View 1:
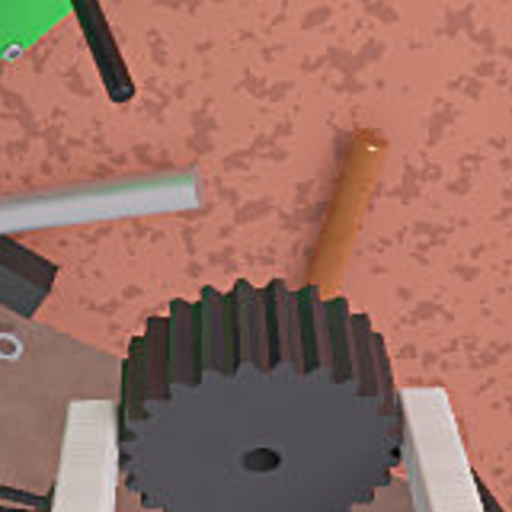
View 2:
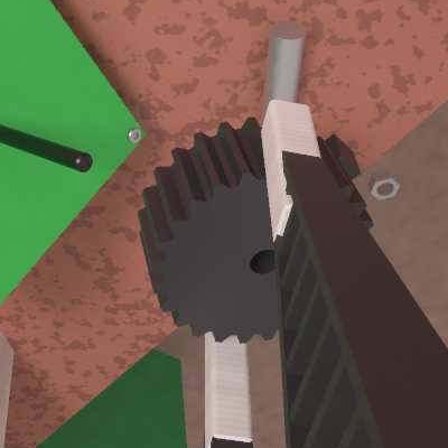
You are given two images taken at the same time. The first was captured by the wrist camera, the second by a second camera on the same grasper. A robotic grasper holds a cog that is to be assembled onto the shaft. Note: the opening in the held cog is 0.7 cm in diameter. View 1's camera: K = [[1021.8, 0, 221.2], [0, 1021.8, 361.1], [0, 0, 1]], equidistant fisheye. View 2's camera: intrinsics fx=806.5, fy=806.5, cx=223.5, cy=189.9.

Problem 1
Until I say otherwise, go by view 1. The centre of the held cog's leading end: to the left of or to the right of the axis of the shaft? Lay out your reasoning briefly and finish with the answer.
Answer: Leading end at (255, 377), shaft at (124, 96)
Gap along the axis ≈ 65.4 mm
Pushed straight on, it lands at (135, 92)
Its miss has a component of 12.5 px right
Scale that way ≈ 4.83 px/mm
Offset = 12.5 / 4.83 = 2.6 mm
So: Right
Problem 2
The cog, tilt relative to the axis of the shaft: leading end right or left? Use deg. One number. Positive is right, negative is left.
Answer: 14
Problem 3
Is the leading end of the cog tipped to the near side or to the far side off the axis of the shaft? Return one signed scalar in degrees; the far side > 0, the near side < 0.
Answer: 32
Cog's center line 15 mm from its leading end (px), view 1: (259, 440)
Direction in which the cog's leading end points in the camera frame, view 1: [-0.02, -0.73, 0.69]
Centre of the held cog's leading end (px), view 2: (242, 208)
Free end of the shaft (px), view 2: (85, 163)
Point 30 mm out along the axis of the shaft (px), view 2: (150, 185)
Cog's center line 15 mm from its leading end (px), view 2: (259, 248)
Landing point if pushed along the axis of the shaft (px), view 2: (84, 155)
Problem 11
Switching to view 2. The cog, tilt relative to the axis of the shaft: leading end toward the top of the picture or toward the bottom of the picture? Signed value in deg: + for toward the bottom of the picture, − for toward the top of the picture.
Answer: -29
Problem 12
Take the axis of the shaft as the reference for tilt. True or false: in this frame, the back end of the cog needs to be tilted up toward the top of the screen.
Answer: True
